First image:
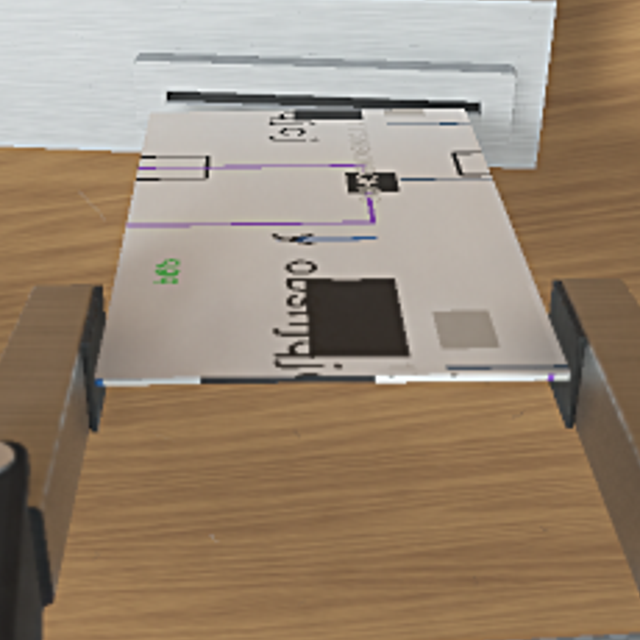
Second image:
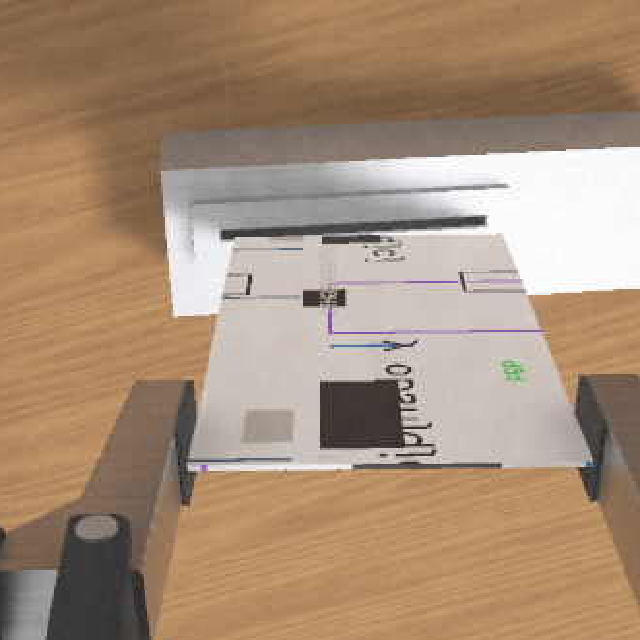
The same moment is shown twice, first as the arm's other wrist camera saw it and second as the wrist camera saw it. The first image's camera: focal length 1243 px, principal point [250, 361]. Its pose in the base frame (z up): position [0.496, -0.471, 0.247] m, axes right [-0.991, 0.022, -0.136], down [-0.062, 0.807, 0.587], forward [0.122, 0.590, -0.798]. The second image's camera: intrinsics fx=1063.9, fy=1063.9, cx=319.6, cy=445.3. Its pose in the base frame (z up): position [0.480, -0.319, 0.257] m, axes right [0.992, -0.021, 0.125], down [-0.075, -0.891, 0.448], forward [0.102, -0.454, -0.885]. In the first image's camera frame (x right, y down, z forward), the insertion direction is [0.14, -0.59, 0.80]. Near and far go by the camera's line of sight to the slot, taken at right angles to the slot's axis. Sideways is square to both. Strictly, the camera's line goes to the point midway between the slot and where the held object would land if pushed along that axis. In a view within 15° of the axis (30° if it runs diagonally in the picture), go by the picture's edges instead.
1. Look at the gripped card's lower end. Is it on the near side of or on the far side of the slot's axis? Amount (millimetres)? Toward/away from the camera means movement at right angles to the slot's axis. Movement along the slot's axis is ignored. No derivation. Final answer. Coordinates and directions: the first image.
0.0 mm

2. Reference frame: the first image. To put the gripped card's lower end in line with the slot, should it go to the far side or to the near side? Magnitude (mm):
0.0 mm

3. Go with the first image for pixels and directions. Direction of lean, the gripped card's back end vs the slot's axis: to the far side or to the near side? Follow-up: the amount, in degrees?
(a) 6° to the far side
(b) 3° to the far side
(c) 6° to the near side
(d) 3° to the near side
c

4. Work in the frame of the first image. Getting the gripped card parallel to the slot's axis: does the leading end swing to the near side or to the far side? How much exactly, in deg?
6° to the near side

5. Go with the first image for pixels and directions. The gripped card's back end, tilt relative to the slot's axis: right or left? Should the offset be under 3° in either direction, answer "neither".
Right

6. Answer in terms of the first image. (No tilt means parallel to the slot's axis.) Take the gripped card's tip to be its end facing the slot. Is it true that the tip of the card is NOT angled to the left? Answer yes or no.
no

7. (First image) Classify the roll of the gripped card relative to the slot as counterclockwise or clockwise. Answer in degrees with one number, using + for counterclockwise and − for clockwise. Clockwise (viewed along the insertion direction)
0

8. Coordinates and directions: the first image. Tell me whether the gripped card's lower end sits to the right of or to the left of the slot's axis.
Left

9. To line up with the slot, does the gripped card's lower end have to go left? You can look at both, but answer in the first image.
No
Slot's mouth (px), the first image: [320, 102]
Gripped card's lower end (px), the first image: [306, 112]
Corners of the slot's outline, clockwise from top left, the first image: [169, 92], [476, 103], [475, 113], [169, 102]
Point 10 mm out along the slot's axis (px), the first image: [314, 127]
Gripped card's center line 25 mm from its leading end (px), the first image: [312, 169]
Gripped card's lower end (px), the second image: [368, 236]
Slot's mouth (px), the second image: [355, 228]
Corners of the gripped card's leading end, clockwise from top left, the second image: [241, 236], [495, 232], [495, 237], [241, 240]
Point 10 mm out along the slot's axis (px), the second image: [363, 242]
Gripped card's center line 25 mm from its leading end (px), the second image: [372, 285]
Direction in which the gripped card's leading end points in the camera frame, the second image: [0.01, -0.52, 0.85]
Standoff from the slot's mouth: 5.0 mm
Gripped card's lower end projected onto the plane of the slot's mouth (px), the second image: [364, 230]
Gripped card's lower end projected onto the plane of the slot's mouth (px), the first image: [309, 100]

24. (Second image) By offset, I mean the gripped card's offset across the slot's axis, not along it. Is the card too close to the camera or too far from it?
Too far
